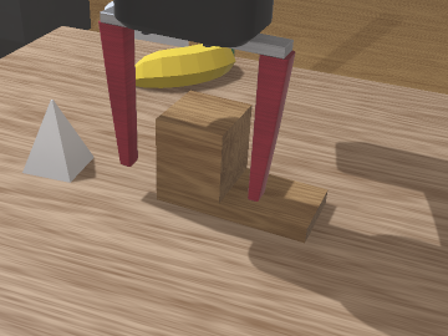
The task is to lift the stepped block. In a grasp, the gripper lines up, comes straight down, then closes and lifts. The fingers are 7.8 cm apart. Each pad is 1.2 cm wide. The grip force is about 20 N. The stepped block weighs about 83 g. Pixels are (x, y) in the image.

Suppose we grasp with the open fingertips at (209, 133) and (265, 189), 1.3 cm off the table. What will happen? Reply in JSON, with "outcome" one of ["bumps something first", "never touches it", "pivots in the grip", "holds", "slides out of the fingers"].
{"outcome": "slides out of the fingers"}
